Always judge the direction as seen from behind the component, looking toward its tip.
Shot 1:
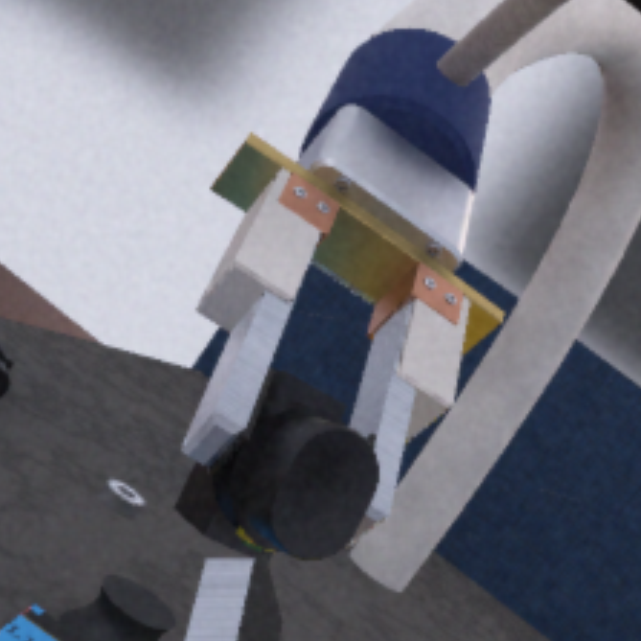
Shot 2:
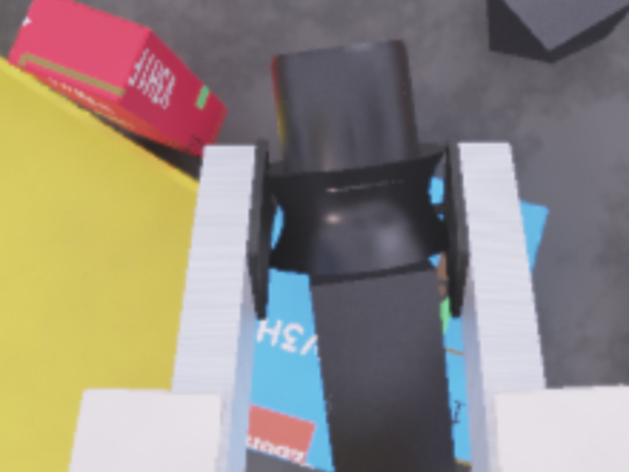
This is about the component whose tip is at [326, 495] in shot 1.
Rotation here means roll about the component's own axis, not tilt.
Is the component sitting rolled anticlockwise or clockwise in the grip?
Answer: Clockwise
